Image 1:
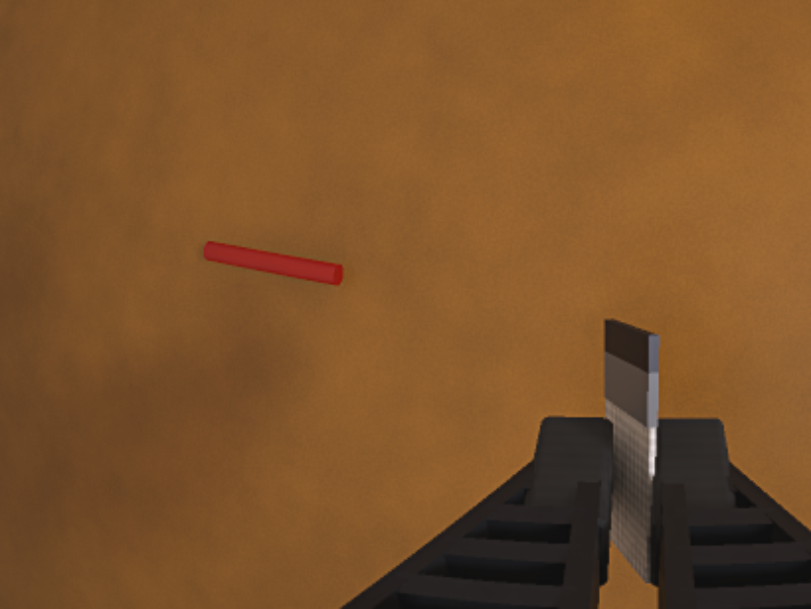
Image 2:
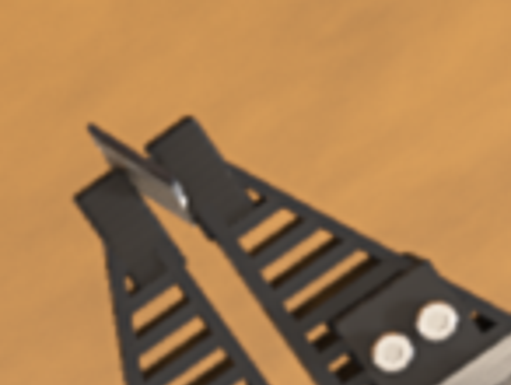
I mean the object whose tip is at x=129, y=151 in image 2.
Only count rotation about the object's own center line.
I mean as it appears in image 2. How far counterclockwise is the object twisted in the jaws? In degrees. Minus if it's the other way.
+20
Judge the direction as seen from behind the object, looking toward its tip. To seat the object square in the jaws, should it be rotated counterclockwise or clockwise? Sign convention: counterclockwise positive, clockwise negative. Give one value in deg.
+20
